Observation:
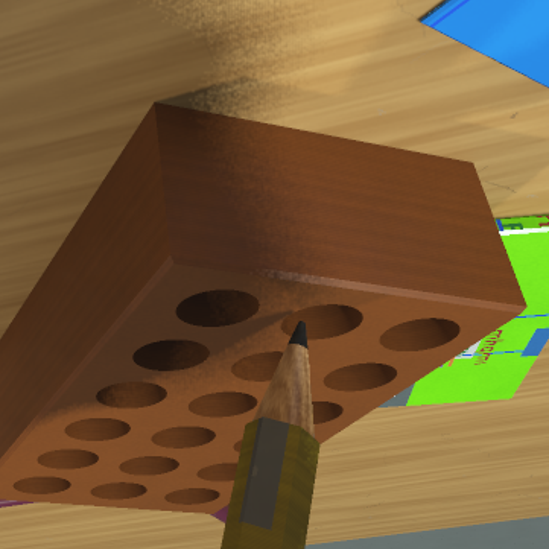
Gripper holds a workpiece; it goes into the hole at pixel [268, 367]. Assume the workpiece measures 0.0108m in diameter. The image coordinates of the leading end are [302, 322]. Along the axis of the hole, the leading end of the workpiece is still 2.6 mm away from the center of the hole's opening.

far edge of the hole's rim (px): [271, 380]
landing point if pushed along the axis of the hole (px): [298, 307]
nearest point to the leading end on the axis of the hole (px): [270, 381]
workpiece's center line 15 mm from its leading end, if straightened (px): [321, 420]
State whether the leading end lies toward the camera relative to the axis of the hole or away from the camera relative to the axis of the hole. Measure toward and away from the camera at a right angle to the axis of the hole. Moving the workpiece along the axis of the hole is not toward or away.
toward
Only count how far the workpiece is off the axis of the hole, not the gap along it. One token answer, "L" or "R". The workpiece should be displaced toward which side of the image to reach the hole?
L
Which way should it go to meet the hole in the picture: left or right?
Left
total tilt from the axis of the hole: 20°
